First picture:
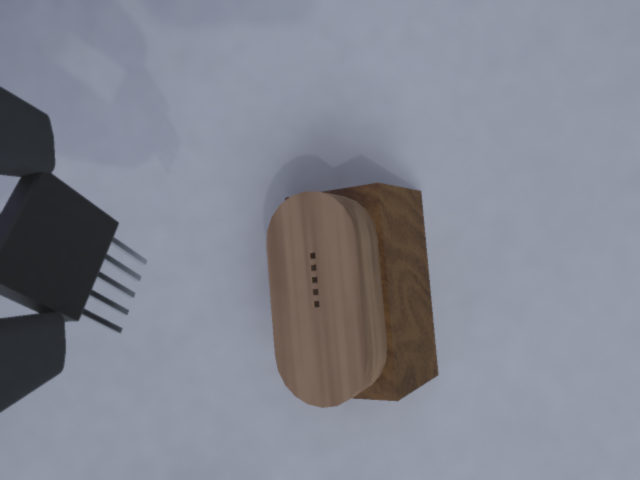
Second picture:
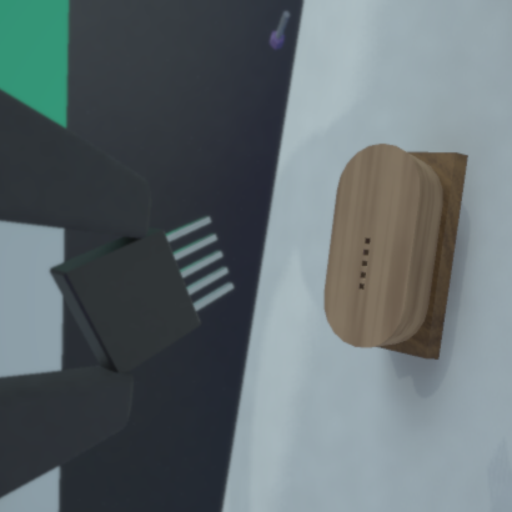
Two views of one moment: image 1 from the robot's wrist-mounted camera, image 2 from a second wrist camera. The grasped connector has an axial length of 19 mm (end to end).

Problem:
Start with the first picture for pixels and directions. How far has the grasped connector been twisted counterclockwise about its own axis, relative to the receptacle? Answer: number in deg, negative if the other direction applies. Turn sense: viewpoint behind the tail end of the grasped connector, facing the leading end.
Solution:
0.0

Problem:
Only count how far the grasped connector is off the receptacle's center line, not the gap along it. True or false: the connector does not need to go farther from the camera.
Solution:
True

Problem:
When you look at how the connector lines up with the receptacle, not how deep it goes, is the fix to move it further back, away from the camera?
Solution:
No

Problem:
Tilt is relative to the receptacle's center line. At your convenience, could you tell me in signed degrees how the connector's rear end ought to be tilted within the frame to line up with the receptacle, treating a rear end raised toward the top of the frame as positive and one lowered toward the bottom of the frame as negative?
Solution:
-29.7°

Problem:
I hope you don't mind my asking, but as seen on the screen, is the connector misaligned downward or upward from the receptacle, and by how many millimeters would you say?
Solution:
Upward, 1.2 mm

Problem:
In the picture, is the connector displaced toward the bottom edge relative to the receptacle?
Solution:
No
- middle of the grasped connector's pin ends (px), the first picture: [132, 295]
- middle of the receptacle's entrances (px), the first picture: [314, 279]
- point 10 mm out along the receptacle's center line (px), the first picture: [289, 283]
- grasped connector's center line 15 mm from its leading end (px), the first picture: [40, 240]
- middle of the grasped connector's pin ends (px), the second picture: [220, 253]
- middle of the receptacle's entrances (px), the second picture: [364, 263]
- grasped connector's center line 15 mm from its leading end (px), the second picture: [121, 306]
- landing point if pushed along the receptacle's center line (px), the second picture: [380, 270]
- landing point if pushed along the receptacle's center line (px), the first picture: [296, 276]

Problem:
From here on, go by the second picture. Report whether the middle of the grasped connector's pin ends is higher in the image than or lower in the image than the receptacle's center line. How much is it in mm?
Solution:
lower, 1.1 mm
